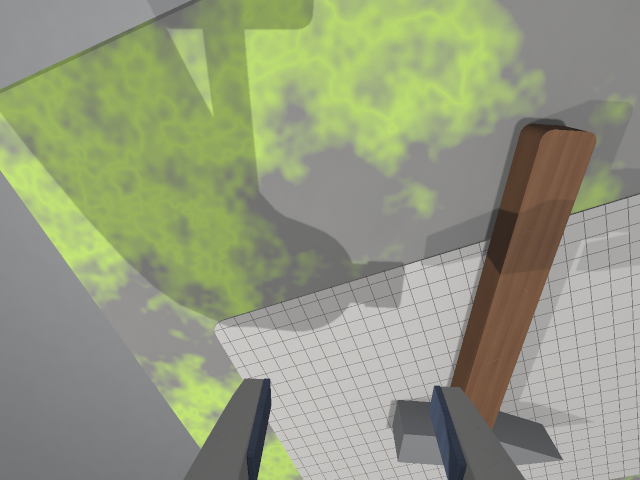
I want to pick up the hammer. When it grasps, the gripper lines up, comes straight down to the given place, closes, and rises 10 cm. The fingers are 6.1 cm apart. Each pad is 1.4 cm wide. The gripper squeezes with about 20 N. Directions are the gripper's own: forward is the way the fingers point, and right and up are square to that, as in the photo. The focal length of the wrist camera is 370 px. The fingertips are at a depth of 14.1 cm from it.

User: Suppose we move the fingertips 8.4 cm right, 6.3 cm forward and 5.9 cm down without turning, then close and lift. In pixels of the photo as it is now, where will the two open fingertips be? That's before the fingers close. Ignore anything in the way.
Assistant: (429, 386) and (532, 391)

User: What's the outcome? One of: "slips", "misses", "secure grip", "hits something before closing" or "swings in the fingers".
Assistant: secure grip

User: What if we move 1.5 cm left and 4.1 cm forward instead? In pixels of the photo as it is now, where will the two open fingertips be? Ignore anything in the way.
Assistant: (253, 323) and (379, 328)

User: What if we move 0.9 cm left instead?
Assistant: (247, 390) and (406, 397)

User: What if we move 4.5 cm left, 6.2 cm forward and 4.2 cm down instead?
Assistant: (213, 356) and (317, 361)

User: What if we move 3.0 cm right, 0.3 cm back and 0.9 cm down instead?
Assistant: (349, 417) and (509, 424)
